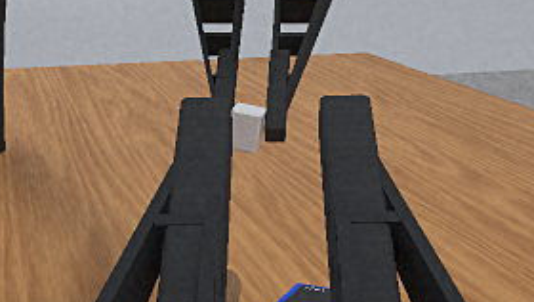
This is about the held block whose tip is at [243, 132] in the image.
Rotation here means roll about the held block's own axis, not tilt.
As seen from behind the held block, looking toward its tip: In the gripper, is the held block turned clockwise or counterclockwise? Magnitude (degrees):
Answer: 12° counterclockwise
